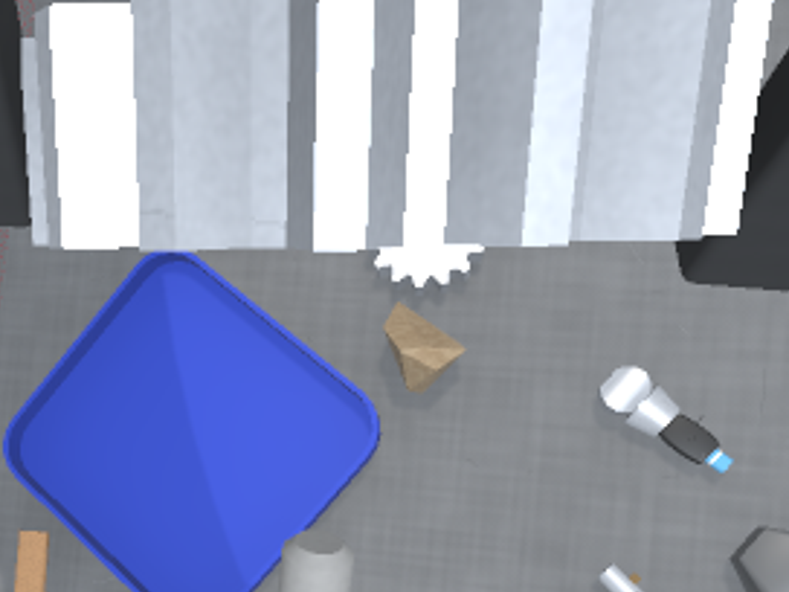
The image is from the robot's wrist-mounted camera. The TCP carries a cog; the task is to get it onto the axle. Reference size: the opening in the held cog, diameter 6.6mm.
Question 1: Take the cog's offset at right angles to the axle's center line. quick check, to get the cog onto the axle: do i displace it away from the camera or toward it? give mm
toward the camera, 4.8 mm

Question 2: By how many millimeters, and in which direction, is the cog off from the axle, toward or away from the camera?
4.8 mm away from the camera

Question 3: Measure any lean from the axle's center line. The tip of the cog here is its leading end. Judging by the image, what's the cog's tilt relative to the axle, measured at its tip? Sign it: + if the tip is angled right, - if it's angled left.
5°

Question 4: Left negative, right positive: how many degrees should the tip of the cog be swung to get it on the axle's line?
-5°

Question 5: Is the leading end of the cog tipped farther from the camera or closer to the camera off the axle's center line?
closer

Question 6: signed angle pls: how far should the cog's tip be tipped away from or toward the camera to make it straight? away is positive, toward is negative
+9°
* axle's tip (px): (319, 541)
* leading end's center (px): (358, 235)
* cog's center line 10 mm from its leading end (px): (363, 97)
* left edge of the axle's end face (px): (294, 538)
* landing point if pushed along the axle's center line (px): (324, 515)
